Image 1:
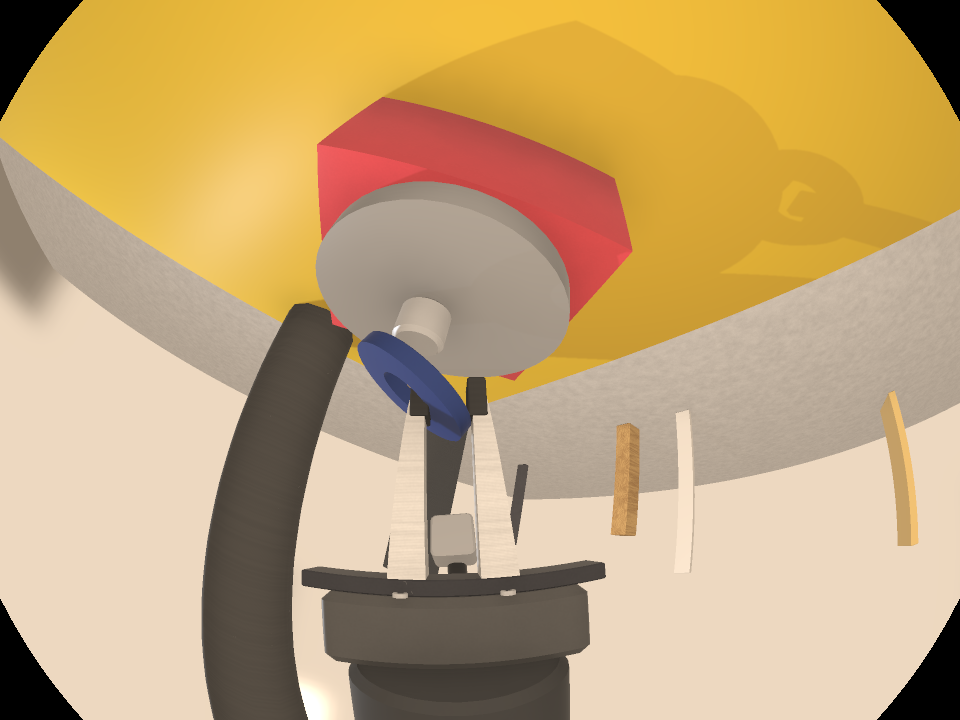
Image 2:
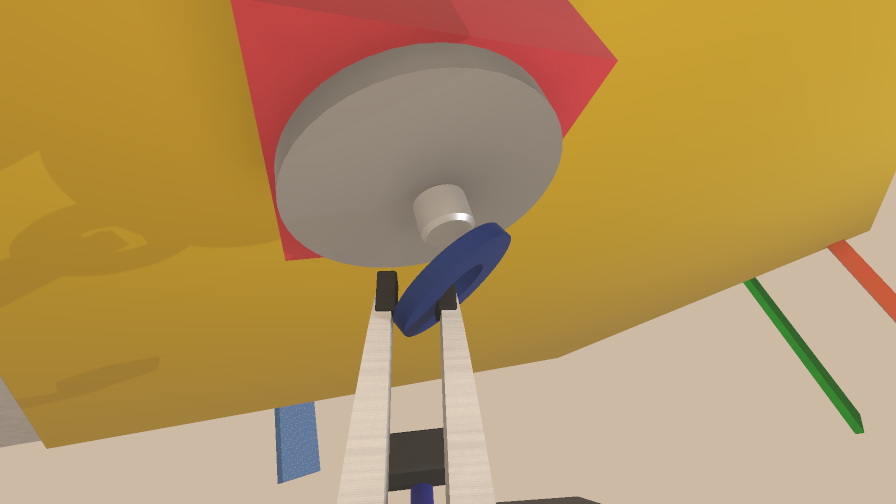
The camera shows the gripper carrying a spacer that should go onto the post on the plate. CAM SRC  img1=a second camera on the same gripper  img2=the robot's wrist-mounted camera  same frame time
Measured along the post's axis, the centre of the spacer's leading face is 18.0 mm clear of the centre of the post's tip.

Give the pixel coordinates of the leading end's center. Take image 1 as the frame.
x=417, y=383
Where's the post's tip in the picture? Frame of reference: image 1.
x=416, y=344
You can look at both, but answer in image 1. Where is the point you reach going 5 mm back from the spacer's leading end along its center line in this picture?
x=408, y=392
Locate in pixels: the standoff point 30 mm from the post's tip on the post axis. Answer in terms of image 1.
x=396, y=408
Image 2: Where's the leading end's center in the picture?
x=448, y=275
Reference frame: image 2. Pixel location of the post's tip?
x=449, y=233
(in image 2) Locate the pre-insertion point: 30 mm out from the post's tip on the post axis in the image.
x=471, y=299
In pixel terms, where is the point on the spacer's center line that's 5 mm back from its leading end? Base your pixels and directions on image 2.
x=457, y=284
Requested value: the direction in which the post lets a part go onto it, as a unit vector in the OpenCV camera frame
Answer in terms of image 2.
[-0.27, -0.85, 0.45]
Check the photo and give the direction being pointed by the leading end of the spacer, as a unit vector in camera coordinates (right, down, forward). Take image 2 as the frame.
[-0.67, -0.68, 0.30]
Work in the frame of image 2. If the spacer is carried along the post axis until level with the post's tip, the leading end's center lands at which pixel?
x=436, y=236
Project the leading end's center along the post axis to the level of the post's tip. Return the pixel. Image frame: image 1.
x=428, y=346
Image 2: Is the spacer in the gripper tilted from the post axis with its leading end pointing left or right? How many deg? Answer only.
left, 25.2°
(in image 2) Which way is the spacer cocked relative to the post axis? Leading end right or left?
left
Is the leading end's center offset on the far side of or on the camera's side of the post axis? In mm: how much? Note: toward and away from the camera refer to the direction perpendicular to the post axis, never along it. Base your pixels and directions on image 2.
camera's side, 0.8 mm
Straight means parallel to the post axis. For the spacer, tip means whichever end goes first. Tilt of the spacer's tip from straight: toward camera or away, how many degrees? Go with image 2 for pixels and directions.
Toward, 7.1°
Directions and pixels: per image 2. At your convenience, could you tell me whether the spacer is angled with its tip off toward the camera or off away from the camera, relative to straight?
Toward
